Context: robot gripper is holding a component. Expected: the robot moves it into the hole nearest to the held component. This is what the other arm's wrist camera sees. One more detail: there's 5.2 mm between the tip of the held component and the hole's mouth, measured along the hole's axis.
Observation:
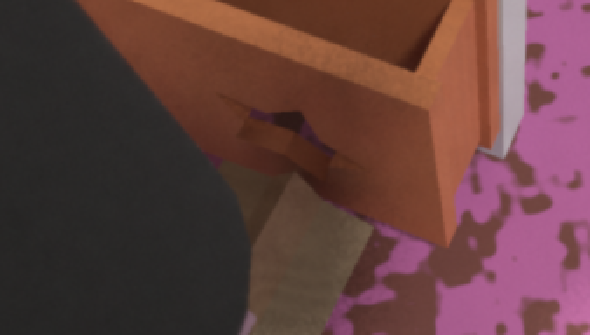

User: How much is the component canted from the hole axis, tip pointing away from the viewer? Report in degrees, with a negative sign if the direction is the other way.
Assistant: 0
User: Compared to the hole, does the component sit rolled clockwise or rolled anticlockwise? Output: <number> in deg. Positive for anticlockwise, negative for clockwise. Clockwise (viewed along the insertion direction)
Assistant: +11
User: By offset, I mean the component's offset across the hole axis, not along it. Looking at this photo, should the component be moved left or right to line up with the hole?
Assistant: It should be moved left.
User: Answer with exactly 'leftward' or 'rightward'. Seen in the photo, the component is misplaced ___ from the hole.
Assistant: rightward
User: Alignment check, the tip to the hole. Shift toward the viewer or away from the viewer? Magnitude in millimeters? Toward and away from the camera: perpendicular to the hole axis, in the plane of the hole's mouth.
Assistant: Toward, 11 mm
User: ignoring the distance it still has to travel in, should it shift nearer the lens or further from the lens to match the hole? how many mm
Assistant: nearer the lens, 11 mm
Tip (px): [299, 201]
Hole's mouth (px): [288, 139]
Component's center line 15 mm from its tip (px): [257, 280]
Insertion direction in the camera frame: [0.39, -0.79, 0.48]
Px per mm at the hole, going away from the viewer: 1.9
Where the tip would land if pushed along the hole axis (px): [313, 175]
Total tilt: 1°
